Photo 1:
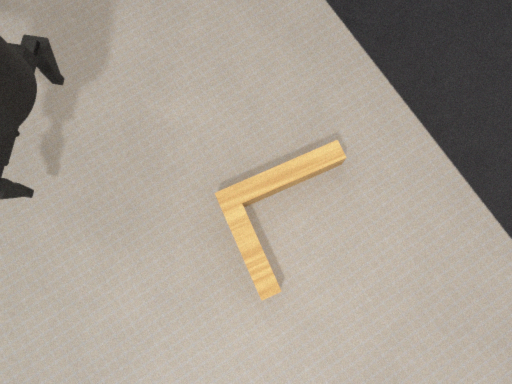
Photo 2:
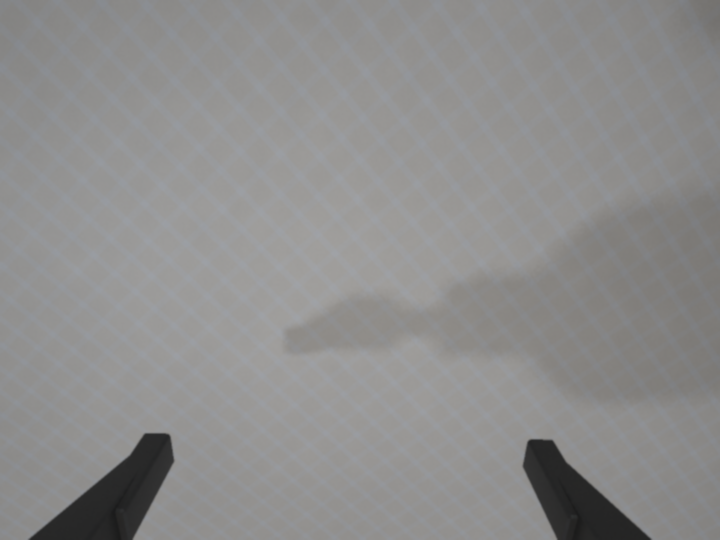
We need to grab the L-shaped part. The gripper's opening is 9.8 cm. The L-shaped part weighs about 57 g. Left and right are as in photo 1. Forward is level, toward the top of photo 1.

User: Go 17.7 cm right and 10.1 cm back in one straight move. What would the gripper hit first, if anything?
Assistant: Nothing
